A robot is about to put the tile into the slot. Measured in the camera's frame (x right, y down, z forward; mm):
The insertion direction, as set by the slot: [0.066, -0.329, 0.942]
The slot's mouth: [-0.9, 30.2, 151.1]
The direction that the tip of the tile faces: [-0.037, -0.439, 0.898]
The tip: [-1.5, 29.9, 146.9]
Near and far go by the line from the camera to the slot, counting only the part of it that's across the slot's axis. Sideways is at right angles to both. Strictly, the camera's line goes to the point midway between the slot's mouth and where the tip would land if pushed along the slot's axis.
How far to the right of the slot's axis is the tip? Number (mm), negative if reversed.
-1
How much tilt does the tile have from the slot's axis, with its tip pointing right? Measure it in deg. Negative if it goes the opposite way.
-7
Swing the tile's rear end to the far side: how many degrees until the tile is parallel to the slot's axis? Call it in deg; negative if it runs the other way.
-6
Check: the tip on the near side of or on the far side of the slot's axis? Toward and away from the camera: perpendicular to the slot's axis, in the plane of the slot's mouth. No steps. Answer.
near side
